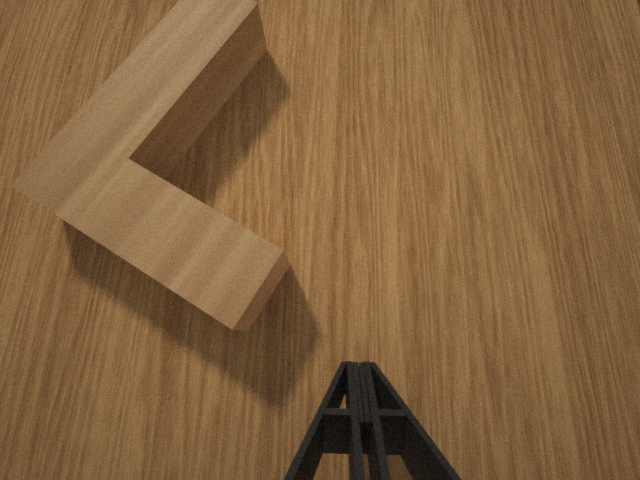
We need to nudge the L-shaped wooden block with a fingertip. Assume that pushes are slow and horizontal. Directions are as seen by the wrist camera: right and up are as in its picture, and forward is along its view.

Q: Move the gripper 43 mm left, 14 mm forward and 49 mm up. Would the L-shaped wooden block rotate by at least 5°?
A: No

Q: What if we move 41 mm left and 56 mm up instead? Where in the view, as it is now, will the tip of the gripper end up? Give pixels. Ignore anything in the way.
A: (221, 190)
